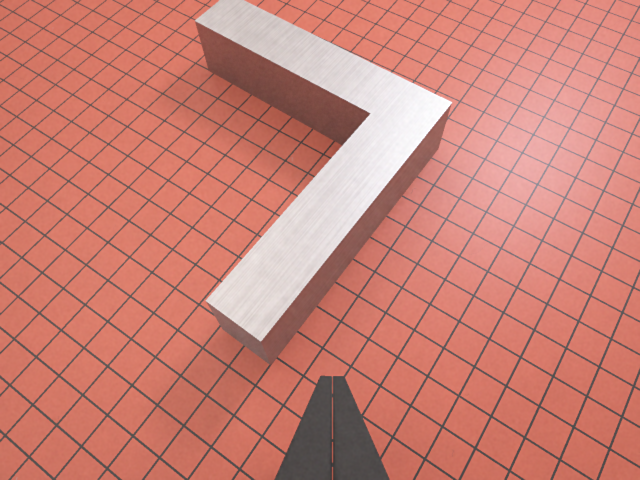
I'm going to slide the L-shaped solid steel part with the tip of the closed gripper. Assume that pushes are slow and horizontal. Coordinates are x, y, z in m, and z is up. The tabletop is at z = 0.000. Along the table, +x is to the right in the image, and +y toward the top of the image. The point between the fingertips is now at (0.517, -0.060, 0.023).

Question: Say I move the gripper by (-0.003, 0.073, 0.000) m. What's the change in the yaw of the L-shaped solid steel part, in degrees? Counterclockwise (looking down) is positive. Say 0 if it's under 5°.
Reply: -10

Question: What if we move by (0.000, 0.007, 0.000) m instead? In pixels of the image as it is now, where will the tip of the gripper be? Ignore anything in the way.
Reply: (332, 371)

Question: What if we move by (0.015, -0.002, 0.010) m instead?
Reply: (382, 396)
